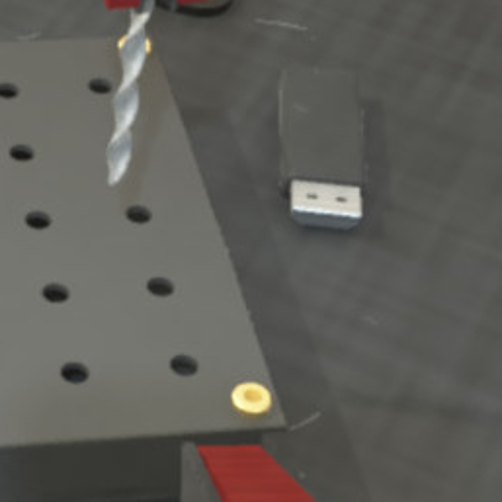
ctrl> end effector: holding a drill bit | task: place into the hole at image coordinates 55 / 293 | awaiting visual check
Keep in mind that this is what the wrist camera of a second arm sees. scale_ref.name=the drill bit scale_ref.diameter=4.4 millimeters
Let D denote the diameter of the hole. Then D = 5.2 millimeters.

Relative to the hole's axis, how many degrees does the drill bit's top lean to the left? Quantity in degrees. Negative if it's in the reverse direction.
0
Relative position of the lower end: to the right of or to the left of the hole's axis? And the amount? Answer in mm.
7.8 mm right
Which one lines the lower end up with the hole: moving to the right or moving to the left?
left
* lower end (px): (114, 177)
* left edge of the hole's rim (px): (41, 291)
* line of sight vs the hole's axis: 45°
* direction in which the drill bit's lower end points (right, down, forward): [-0.03, 0.72, 0.70]
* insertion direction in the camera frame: [-0.03, 0.72, 0.70]
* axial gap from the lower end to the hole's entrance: 29.3 mm
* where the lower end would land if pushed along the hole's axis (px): (97, 294)
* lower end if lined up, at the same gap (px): (70, 176)
